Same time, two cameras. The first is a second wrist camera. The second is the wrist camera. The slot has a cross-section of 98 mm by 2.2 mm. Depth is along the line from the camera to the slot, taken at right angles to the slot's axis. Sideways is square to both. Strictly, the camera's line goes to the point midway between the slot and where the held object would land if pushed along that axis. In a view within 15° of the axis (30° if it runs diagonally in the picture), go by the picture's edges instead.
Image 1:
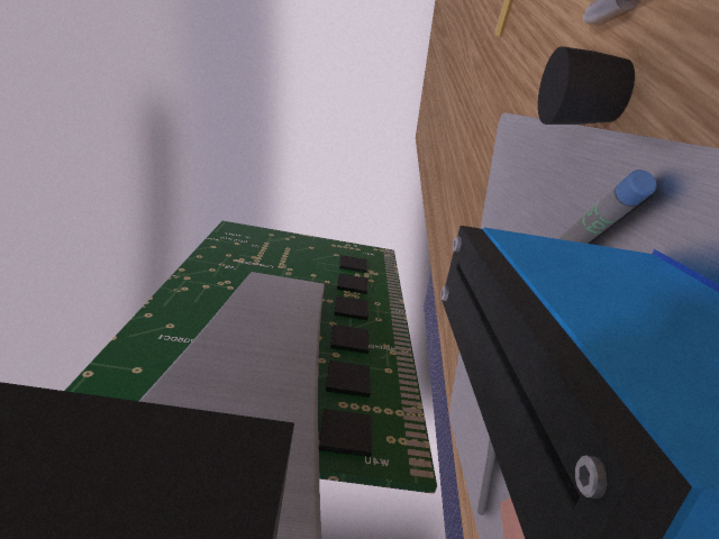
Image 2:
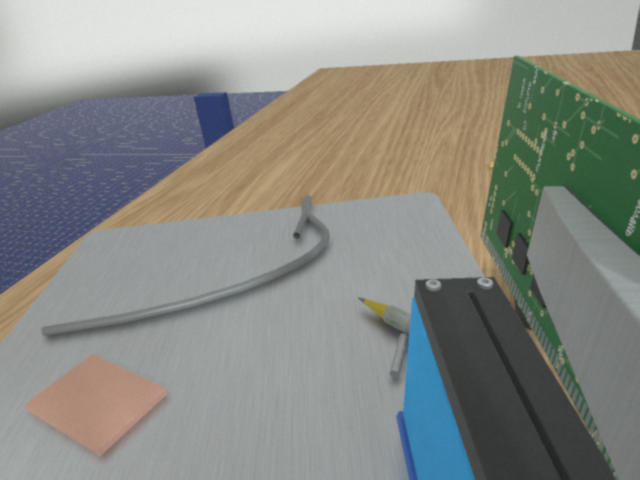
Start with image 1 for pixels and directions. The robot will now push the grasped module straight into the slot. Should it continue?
Yes. It's lined up and straight, so push it straight in.
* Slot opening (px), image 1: (492, 336)
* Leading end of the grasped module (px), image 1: (406, 324)
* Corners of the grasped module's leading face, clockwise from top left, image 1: (395, 252), (435, 472), (432, 480), (394, 257)
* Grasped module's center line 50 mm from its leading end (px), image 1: (200, 291)
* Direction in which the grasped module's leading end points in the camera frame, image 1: [0.98, 0.16, 0.08]
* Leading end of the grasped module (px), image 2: (536, 332)
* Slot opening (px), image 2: (522, 394)
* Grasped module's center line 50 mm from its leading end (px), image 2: (589, 143)
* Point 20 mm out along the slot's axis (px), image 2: (536, 337)
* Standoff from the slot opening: 21 mm
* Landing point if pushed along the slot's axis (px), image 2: (521, 393)
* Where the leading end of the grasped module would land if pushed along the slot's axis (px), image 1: (492, 336)
